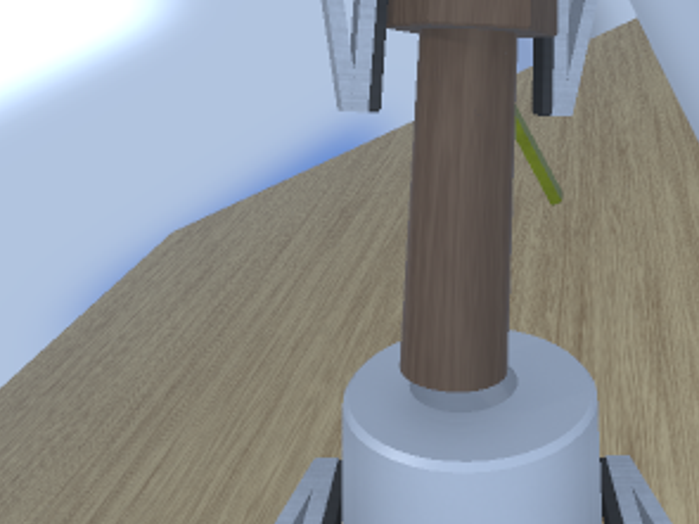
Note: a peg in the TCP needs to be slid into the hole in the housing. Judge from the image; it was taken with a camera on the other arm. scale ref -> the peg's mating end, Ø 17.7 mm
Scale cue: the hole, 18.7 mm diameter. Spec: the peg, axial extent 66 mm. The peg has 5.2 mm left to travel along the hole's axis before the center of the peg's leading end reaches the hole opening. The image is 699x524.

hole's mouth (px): [463, 380]
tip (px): [453, 367]
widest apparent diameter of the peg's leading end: 108 px
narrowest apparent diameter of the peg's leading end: 47 px
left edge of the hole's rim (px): [409, 382]
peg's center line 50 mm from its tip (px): [467, 59]
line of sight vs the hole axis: 63°
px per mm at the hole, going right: 5.8
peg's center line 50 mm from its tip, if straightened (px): [448, 59]
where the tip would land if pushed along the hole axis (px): [454, 400]
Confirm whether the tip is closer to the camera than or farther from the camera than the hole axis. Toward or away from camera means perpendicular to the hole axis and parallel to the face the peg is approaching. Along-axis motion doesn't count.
closer
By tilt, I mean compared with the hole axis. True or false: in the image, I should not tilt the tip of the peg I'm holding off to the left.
True
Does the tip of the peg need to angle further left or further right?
Further right
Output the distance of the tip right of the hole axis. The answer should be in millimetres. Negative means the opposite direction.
-2
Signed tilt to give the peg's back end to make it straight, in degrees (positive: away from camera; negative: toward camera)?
-5°
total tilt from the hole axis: 6°
